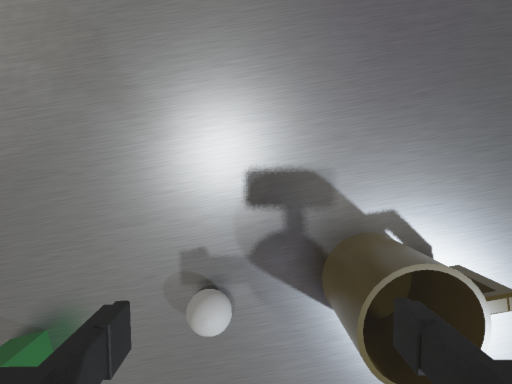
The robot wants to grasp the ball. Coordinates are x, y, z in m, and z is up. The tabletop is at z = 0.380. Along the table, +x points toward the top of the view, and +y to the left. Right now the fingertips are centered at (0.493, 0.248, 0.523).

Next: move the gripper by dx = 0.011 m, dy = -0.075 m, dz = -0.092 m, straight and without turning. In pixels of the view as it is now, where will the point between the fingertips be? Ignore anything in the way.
(366, 242)

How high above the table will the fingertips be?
0.051 m

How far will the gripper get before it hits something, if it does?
About 0.069 m
